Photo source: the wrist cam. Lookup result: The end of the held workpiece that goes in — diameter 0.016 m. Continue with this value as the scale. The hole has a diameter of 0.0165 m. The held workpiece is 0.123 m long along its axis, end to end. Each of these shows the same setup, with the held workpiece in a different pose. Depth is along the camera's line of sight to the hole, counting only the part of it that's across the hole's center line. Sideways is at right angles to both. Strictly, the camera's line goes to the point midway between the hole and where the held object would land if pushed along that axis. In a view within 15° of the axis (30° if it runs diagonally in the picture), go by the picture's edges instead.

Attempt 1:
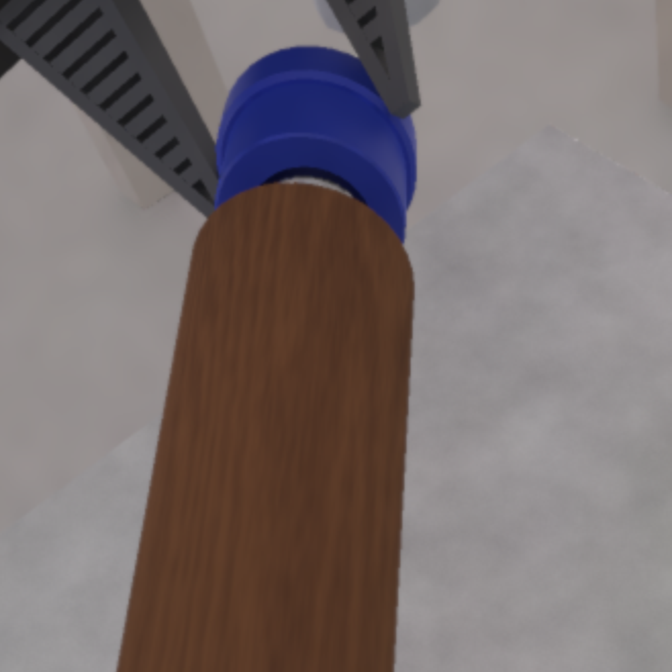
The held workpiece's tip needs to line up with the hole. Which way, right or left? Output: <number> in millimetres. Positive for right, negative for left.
0.0
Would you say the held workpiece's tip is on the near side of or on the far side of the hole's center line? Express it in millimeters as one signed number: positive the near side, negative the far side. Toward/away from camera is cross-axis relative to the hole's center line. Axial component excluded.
0.0
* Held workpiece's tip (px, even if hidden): (311, 227)
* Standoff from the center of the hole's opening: 1.1 mm

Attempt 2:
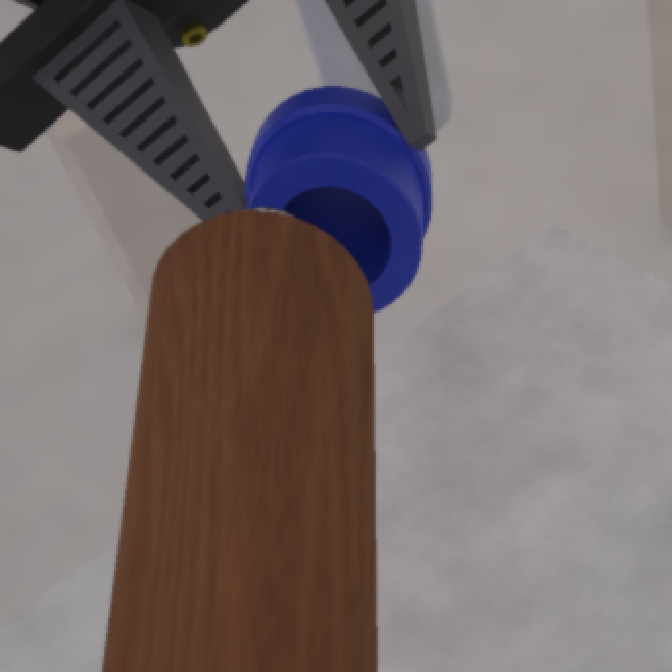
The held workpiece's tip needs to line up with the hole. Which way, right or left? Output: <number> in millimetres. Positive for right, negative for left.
8.4
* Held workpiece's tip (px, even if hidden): (267, 258)
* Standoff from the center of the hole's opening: 8.6 mm

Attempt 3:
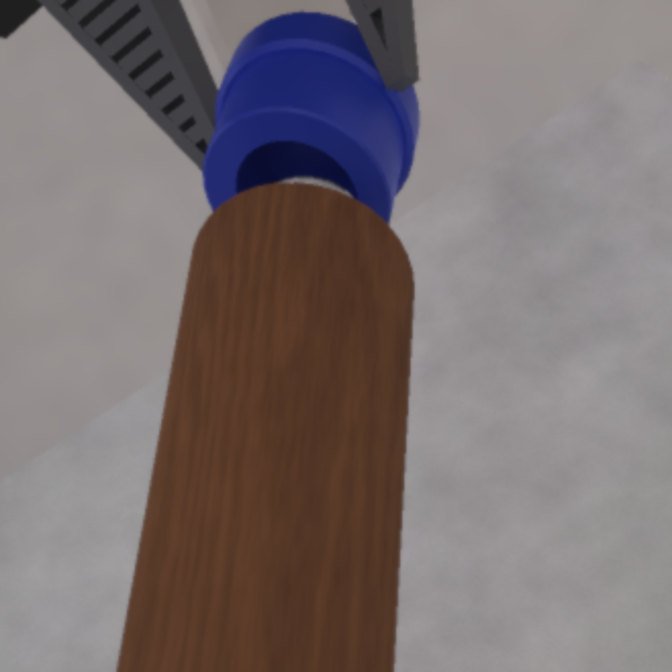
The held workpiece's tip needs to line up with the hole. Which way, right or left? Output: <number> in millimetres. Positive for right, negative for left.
-2.8
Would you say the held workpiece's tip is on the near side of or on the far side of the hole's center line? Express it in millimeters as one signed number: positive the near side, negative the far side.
-0.9
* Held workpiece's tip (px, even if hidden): (311, 227)
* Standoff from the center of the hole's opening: 4.3 mm

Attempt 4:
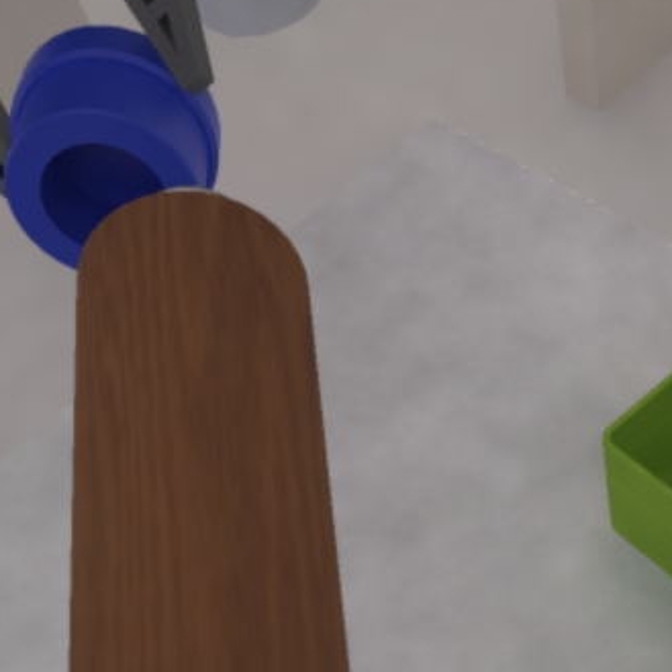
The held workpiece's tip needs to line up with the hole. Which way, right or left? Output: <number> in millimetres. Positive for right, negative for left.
-11.6
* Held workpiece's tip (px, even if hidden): (194, 237)
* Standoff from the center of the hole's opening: 9.1 mm

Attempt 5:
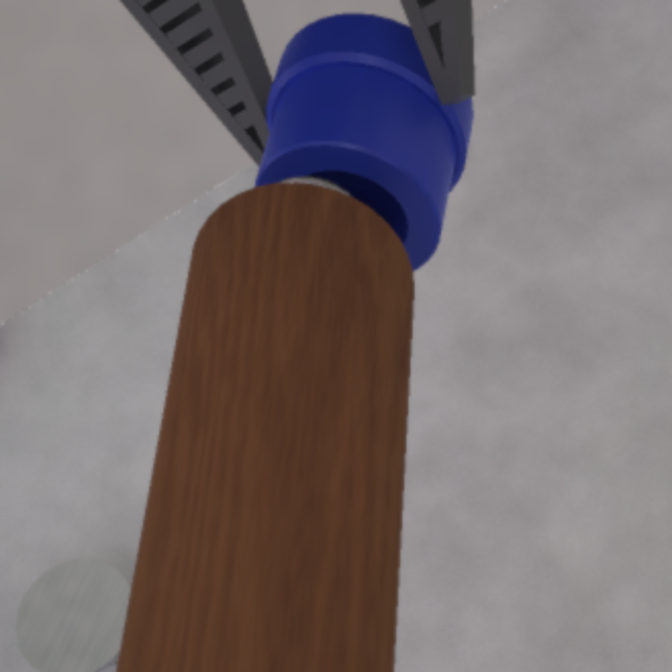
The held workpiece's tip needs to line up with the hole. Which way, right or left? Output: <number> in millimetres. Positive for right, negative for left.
4.3
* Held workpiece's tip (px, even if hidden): (311, 227)
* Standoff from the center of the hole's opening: 2.4 mm

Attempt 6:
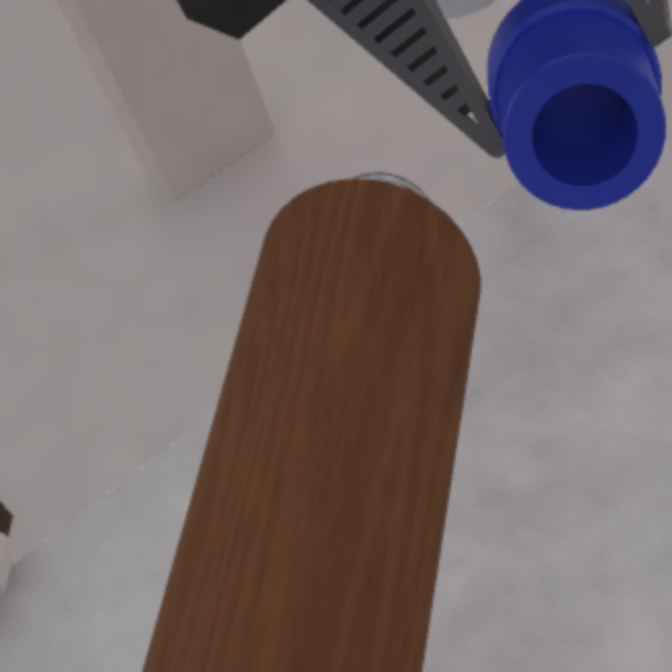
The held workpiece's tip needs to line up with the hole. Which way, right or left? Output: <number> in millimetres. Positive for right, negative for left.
30.0
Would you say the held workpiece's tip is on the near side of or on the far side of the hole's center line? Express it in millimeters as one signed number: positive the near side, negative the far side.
3.1
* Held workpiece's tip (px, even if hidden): (384, 223)
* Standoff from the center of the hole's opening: 26.7 mm

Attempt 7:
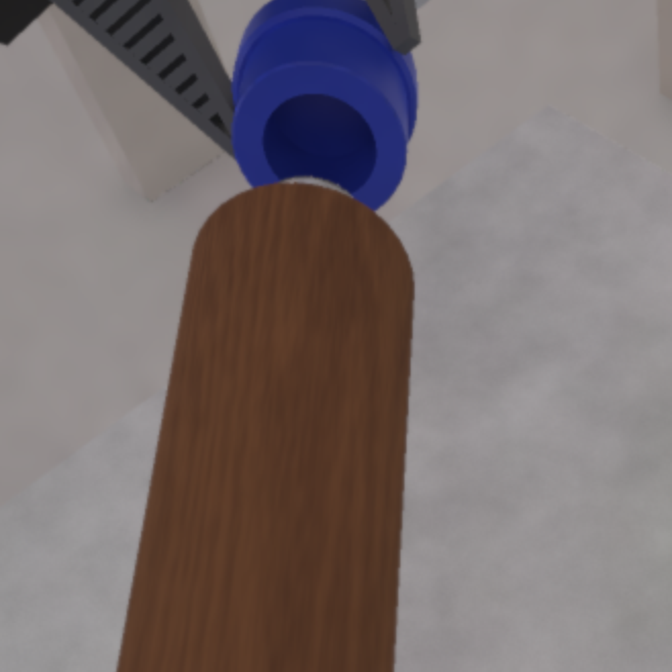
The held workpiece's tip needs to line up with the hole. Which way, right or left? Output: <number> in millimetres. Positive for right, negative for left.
-0.1
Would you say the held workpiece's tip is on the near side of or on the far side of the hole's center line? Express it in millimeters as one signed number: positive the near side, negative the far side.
-0.2
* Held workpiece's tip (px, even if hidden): (311, 227)
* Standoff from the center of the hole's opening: 21.9 mm

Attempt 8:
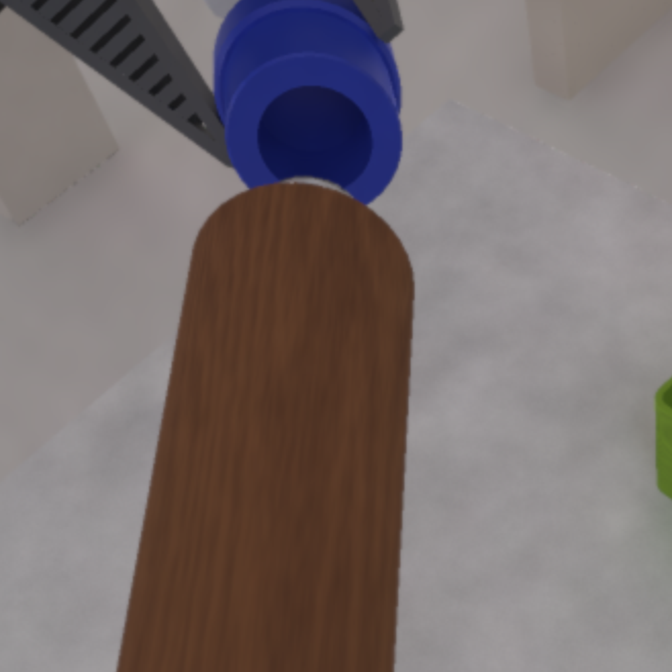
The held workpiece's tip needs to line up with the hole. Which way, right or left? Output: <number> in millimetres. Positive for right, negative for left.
2.1
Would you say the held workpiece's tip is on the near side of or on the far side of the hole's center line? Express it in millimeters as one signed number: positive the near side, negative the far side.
-2.0
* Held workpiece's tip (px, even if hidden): (311, 227)
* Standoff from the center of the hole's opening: 20.5 mm
